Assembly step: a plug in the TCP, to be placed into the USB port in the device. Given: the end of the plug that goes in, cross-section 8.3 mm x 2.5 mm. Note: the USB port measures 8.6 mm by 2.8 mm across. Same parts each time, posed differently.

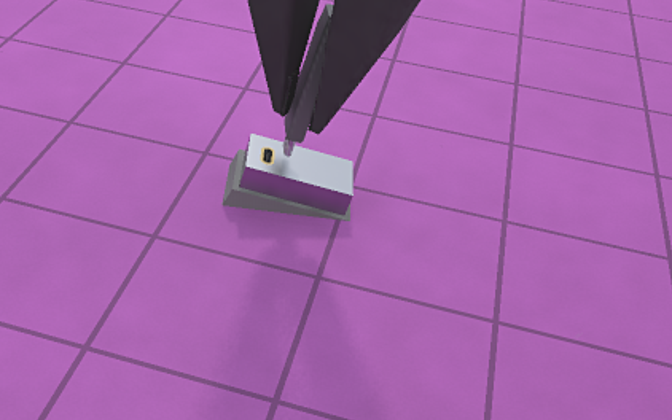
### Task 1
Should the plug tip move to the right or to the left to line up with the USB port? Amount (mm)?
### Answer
left, 5 mm
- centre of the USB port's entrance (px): (267, 155)
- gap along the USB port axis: 3 mm

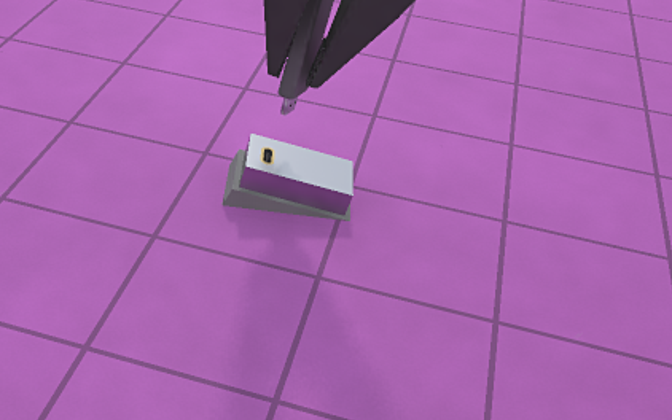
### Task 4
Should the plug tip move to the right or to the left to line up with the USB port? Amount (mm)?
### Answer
left, 1 mm
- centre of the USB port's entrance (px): (267, 155)
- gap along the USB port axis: 12 mm

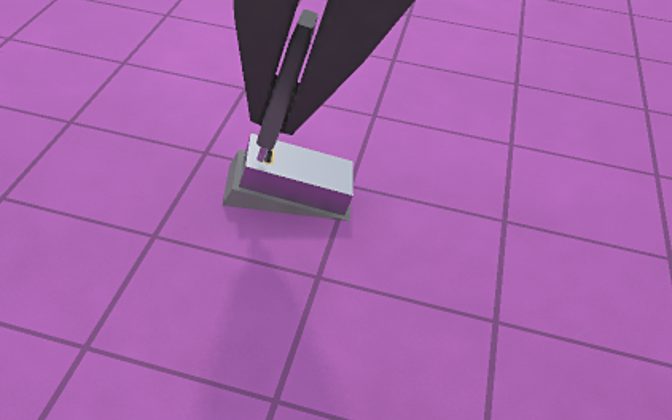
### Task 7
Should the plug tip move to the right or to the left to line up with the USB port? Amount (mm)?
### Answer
right, 2 mm
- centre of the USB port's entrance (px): (267, 155)
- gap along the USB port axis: 4 mm

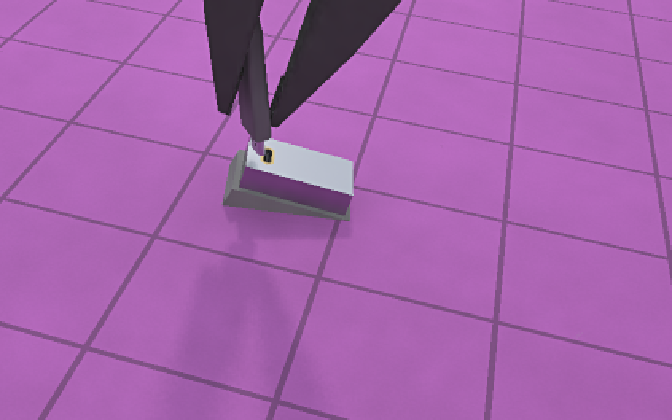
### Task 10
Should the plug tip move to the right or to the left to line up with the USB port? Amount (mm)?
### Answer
right, 3 mm
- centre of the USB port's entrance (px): (267, 155)
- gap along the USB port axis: 4 mm
